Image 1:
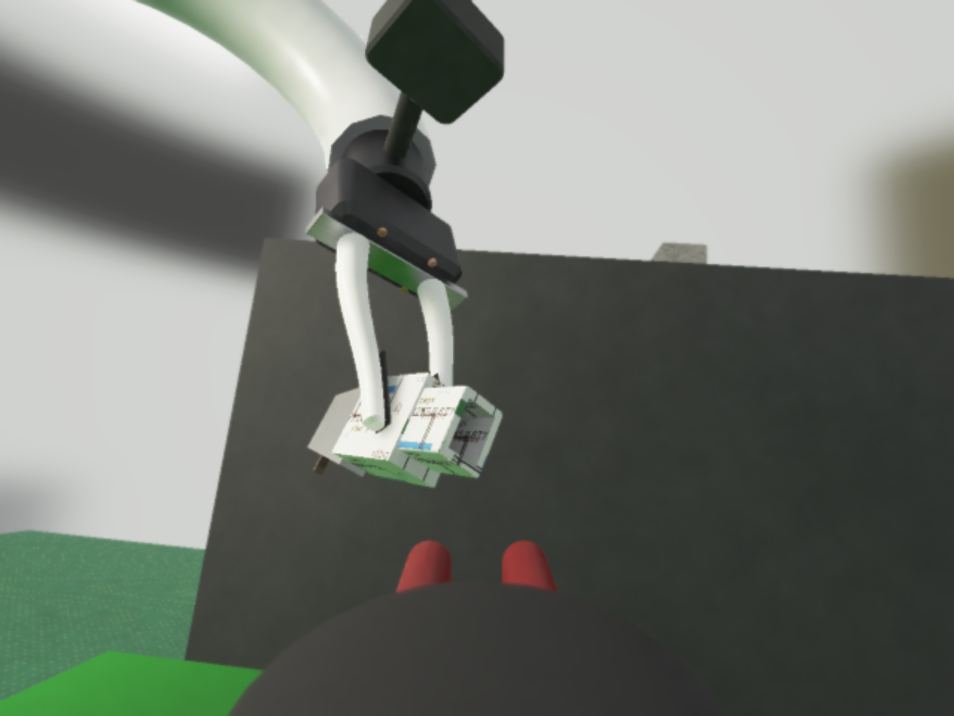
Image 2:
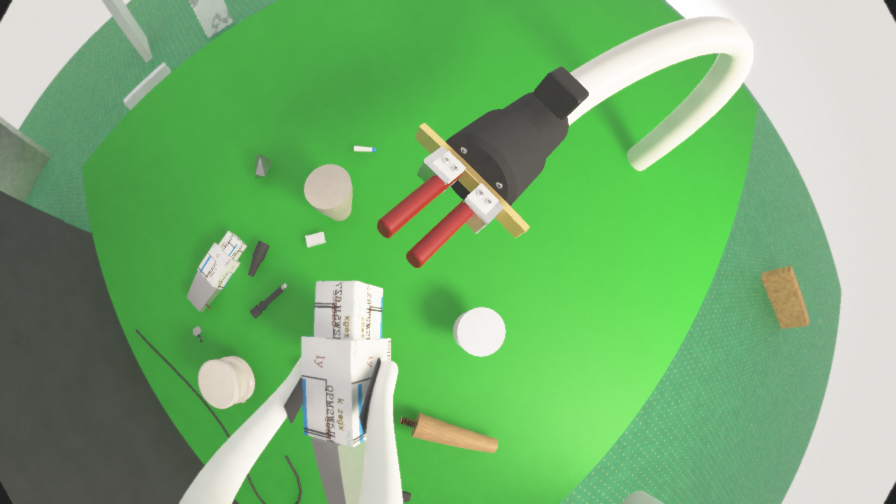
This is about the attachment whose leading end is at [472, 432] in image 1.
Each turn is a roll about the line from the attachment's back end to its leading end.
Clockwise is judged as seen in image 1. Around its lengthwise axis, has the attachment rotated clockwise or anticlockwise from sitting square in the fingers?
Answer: Clockwise
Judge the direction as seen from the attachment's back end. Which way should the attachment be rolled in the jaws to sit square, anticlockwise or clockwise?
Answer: Clockwise
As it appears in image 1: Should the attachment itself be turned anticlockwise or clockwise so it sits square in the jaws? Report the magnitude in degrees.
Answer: Anticlockwise, 13°
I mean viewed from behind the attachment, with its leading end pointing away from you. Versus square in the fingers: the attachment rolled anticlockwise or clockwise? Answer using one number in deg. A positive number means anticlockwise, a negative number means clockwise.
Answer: 13
